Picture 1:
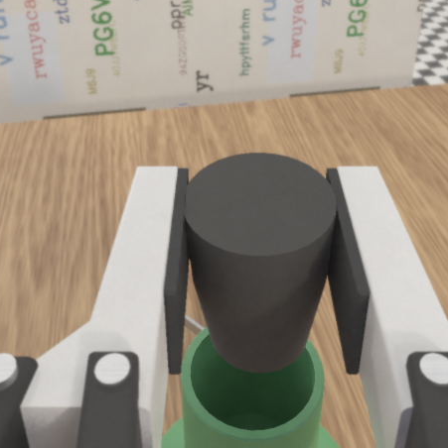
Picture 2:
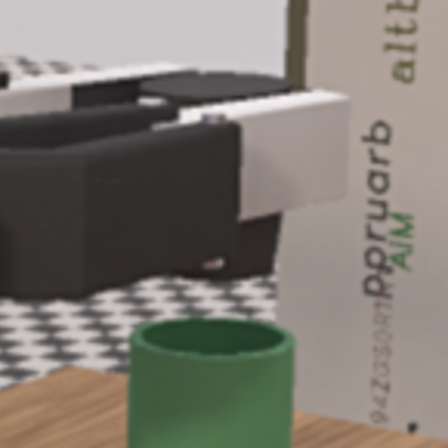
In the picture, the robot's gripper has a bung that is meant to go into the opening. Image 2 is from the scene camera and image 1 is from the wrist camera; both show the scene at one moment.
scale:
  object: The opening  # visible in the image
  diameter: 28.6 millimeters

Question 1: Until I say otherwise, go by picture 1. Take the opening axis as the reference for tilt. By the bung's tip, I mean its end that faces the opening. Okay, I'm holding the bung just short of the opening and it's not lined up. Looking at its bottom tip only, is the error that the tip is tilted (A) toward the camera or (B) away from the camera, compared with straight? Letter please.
B

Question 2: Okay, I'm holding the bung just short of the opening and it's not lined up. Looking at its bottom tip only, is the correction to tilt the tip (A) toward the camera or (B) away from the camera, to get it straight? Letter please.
A

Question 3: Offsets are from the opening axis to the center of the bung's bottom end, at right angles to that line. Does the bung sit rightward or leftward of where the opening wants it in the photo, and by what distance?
Rightward, 1.1 mm

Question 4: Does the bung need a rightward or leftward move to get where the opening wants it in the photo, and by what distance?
Leftward, 1.1 mm
